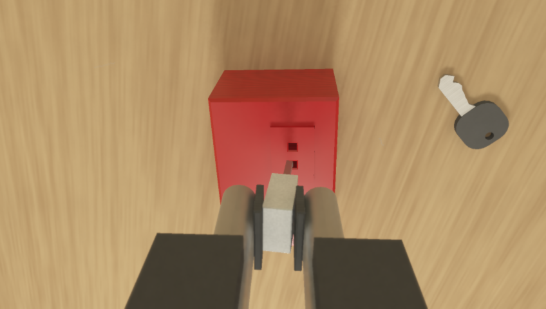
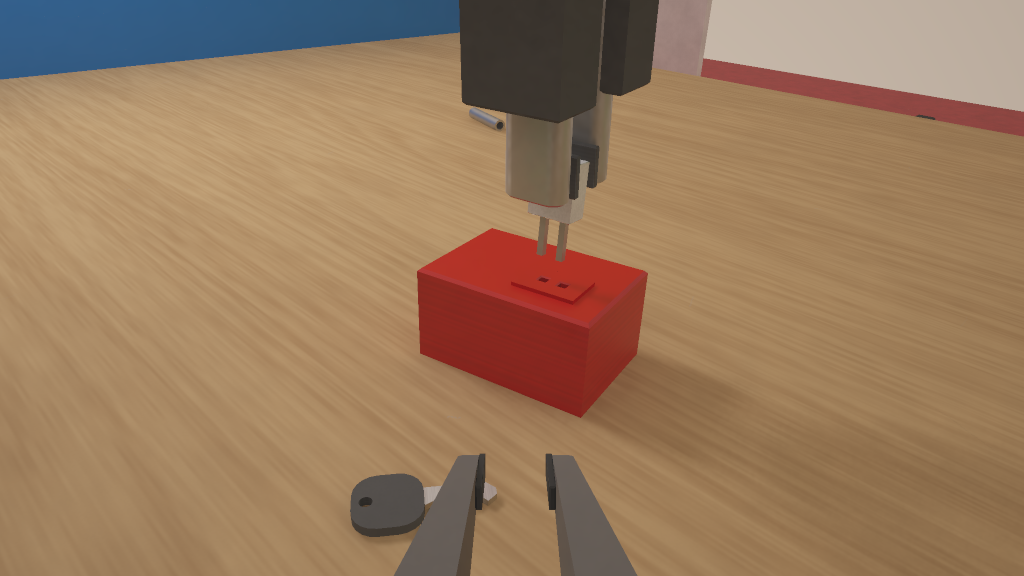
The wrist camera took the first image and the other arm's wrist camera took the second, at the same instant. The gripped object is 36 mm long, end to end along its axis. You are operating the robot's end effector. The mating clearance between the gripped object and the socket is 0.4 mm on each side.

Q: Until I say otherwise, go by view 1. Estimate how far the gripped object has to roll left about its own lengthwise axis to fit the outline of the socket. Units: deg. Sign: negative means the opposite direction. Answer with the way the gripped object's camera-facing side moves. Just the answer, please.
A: 3
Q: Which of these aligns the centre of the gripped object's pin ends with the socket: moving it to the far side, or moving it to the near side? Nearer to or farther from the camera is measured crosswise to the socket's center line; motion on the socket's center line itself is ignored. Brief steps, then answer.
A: View 1: tip at (289, 172), socket at (292, 156)
View 2: tip at (550, 257), socket at (553, 281)
Let g be the gap along the axis, d the offset away from view 1's camera, and s the offset to the right in view 1
s ≈ -1.0 mm
In view 1 it looks 6.2 mm out along the axis: 0.48 g + 0.88 d + 0.01 s = 6.2
In view 2 it looks 8.8 mm out along the axis: 0.89 g + 0.24 d - 0.39 s = 8.8
Solving: g = 8.8 mm, d = 2.2 mm
So: near side
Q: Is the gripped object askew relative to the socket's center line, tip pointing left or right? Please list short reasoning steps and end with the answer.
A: Tip at (289, 172)
30 mm back along its center line: (279, 220)
If it were straight, that would be at (286, 220)
The difference has a component of 7.2 px left
At about 3.14 px/mm, that's 7.2 / 3.14 = 2.3 mm
Its rear end leans asin(2.3 / 30) = 4° that way, so its tip points right
So: right
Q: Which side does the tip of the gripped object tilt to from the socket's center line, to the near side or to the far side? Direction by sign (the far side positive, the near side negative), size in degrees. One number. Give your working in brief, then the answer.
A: If it were straight, the gripped object would be seen about 31° from end-on
It's seen about 31° from end-on
Its rear end leans 31 - 31 = 0°
So: 0
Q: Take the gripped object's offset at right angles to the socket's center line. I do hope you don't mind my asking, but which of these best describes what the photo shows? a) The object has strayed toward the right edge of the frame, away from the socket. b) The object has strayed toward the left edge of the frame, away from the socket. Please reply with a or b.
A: b
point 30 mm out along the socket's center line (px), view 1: (290, 199)
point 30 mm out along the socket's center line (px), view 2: (558, 203)
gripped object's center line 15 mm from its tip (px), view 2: (554, 217)
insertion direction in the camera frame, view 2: [-0.03, 0.88, 0.47]
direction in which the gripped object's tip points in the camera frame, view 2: [-0.08, 0.91, 0.42]
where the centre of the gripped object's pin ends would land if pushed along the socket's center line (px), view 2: (549, 279)
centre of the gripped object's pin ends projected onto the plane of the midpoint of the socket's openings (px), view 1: (289, 161)
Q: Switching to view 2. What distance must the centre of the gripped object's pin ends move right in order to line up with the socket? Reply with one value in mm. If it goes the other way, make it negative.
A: 1.5
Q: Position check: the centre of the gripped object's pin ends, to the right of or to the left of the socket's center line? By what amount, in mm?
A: left, 1.5 mm
